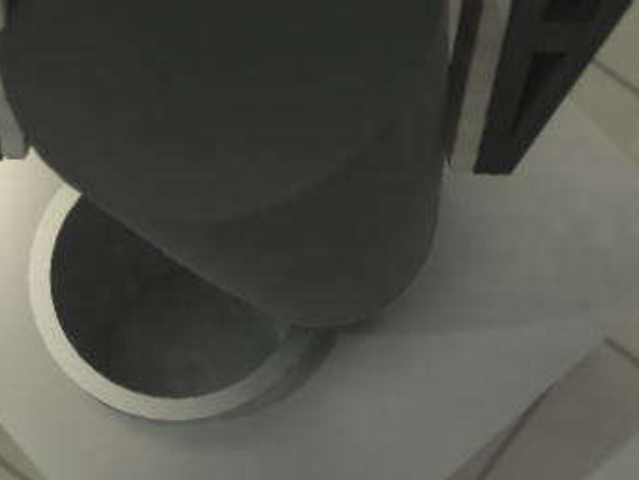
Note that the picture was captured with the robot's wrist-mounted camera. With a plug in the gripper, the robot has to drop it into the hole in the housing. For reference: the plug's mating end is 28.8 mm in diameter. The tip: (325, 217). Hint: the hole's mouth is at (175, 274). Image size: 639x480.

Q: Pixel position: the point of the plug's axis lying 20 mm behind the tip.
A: (287, 146)
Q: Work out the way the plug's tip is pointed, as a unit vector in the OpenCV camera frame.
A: [0.25, 0.08, 0.96]
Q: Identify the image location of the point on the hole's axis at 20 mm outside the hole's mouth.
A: (158, 211)
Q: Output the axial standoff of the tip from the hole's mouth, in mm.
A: 3.3 mm
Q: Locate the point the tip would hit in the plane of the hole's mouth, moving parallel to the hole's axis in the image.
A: (322, 227)
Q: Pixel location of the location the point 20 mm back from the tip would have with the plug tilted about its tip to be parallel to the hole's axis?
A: (344, 139)
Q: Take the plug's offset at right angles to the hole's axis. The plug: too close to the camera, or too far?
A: Too far
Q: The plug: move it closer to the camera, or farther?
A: Closer
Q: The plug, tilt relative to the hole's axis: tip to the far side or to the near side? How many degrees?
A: far side, 1.1°
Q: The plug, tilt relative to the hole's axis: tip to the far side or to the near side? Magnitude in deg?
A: far side, 1.1°
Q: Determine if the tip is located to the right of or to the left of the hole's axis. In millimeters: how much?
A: right, 17.0 mm
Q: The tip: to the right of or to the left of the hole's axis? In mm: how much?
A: right, 17.0 mm
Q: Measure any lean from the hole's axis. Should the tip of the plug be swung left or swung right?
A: It should be swung left.
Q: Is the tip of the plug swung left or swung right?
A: It's swung right.
